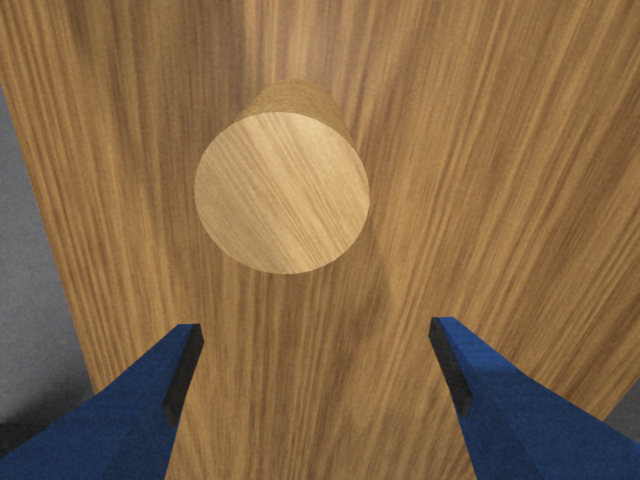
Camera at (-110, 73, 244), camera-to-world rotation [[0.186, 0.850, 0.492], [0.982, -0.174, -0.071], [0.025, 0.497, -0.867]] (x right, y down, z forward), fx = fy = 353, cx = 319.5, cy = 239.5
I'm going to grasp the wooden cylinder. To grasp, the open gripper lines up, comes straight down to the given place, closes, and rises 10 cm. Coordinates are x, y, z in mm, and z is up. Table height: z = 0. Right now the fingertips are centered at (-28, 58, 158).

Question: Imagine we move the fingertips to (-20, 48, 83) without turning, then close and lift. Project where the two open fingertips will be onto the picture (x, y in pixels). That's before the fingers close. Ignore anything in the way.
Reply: (227, 242) and (368, 238)

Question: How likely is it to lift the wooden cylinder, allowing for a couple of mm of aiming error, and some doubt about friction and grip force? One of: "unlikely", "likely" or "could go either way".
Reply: unlikely
